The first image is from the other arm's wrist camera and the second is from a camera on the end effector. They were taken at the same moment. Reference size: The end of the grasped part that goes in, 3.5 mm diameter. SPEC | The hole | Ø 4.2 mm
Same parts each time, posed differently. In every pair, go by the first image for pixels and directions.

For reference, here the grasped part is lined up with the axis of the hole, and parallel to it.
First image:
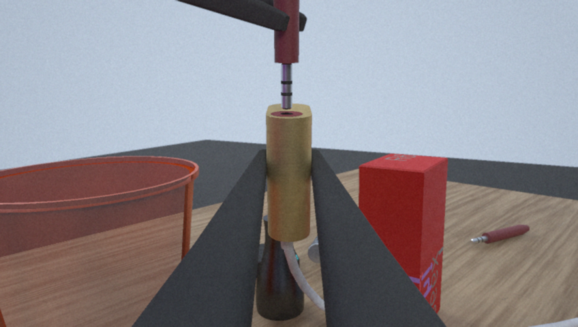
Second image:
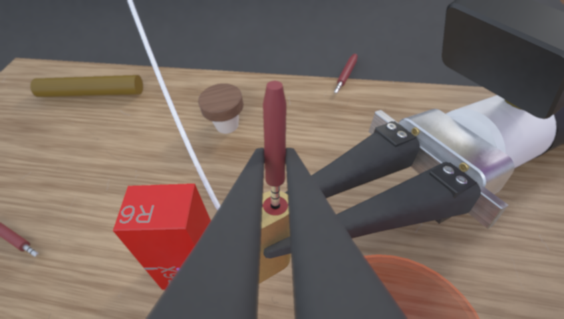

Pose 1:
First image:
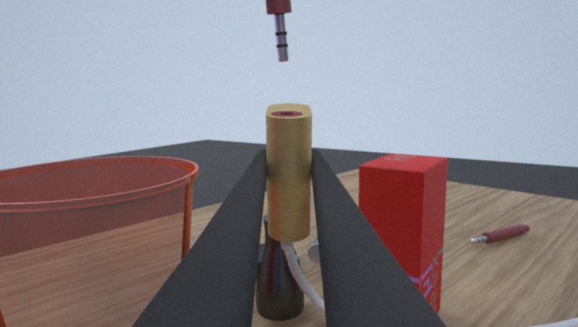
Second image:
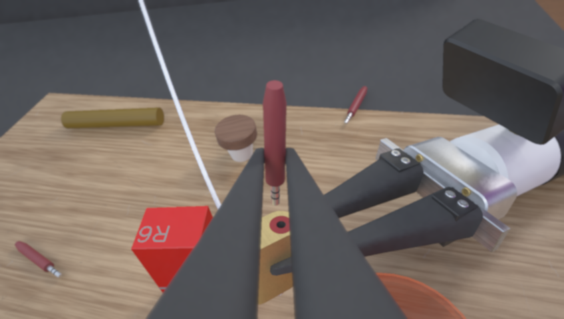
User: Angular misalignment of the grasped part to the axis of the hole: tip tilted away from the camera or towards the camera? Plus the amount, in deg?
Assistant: towards, 1.0°
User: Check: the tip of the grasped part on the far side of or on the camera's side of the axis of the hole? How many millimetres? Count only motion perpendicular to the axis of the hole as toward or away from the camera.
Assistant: far side, 2.8 mm
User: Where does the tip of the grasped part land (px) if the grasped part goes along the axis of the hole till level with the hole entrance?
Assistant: (283, 112)
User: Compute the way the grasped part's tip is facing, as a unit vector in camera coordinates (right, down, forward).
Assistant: [0.09, 0.95, 0.28]

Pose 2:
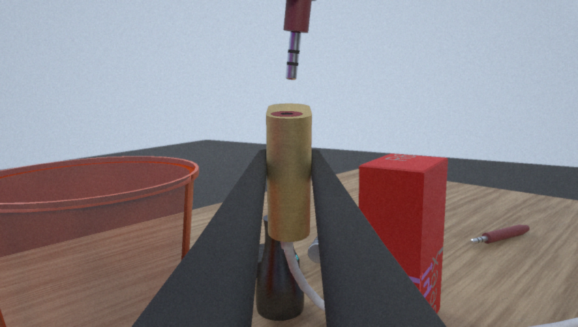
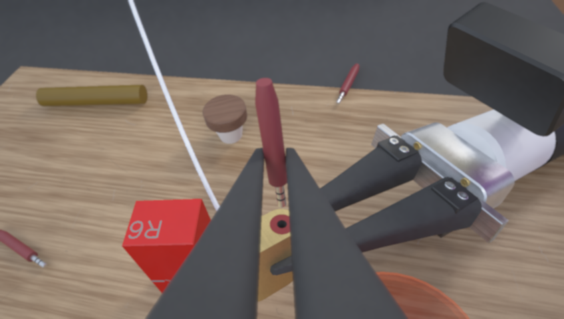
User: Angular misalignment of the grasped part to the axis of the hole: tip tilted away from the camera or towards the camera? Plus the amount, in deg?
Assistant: towards, 3.5°
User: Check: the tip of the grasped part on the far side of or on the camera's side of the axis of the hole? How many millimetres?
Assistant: camera's side, 0.8 mm
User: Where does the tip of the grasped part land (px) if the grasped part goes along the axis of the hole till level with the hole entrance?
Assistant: (290, 114)
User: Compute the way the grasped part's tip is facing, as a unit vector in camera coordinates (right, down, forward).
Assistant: [-0.10, 0.97, 0.24]

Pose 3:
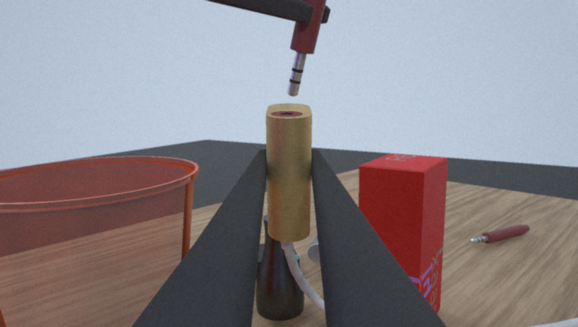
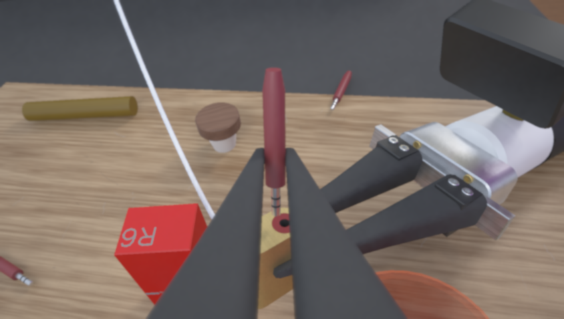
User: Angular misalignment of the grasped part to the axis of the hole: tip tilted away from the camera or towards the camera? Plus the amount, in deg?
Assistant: away, 7.8°
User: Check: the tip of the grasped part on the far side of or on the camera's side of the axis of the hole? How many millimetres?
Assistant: far side, 2.8 mm
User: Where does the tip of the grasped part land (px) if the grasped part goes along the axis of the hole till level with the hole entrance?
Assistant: (291, 112)
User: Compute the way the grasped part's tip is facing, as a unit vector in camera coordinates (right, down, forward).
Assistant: [-0.21, 0.88, 0.42]
